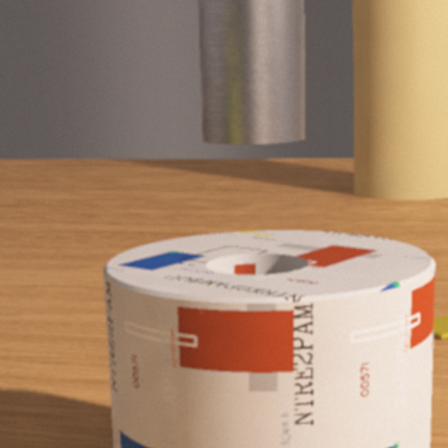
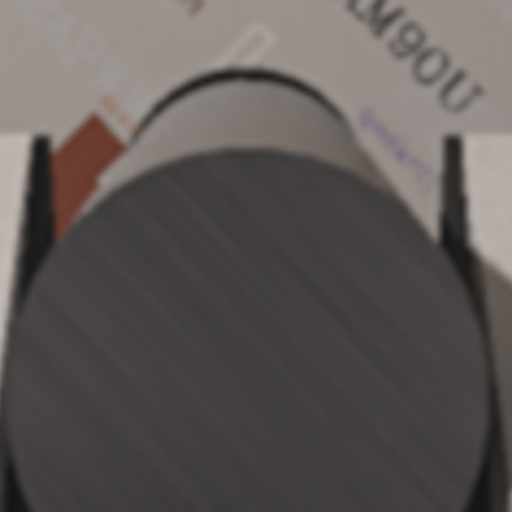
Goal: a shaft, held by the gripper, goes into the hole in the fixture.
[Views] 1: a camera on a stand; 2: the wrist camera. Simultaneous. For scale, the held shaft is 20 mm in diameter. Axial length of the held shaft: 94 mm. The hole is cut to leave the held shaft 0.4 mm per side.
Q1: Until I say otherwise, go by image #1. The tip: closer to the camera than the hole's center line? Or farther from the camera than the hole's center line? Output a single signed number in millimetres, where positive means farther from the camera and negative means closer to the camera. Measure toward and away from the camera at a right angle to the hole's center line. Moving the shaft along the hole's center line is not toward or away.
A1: 0.1
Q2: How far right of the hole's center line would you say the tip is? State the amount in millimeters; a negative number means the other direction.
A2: -0.2
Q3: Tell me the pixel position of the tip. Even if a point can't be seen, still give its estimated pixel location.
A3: (253, 139)
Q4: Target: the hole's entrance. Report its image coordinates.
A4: (257, 263)
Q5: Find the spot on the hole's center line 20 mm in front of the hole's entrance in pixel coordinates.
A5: (255, 163)
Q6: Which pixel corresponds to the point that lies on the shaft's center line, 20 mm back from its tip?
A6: (251, 32)
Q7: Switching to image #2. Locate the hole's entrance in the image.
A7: (244, 195)
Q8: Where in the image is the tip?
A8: (247, 219)
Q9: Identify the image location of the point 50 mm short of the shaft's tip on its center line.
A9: (247, 286)
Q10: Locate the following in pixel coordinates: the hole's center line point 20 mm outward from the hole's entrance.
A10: (244, 213)
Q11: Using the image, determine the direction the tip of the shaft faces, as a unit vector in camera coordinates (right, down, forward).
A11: [0.00, 0.16, 0.99]
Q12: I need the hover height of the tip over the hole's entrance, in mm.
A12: 24.8 mm
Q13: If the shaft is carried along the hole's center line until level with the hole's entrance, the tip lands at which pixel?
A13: (247, 196)
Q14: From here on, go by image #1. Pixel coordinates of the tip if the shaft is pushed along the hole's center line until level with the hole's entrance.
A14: (256, 263)
